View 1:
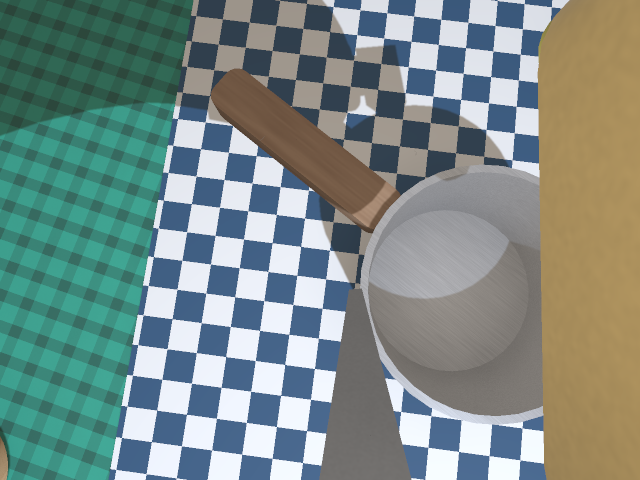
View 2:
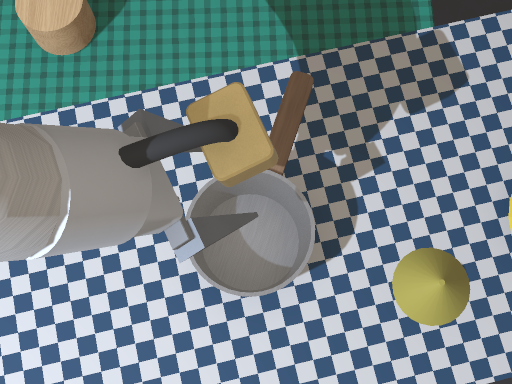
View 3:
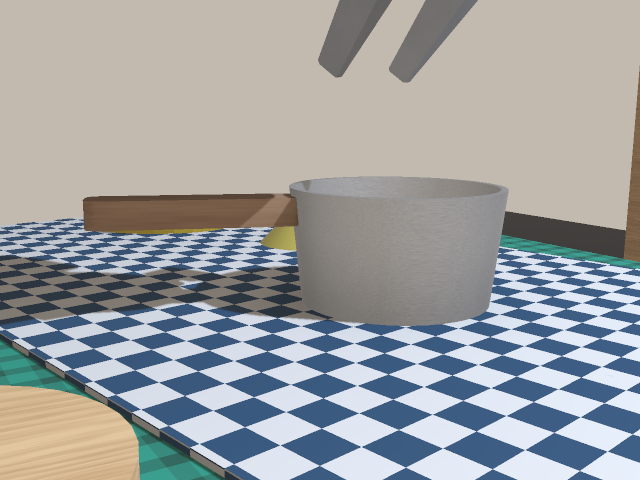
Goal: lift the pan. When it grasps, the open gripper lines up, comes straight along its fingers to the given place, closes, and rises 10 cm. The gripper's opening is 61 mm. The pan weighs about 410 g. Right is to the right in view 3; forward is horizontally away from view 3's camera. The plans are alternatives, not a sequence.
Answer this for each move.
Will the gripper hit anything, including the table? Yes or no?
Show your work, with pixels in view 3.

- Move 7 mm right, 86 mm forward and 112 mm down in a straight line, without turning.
Path of the gripper's tip: (365, 74) to (365, 266)
Height above the table: 116 mm to 4 mm
After 76 mm, a finger hits the pan at (388, 177).
Answer: Yes

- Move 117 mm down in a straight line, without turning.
Path of the gripper's tip: (365, 74) to (361, 313)
Height above the table: 116 mm to -2 mm
After 110 mm, a finger hits the pan at (397, 292).
Answer: Yes
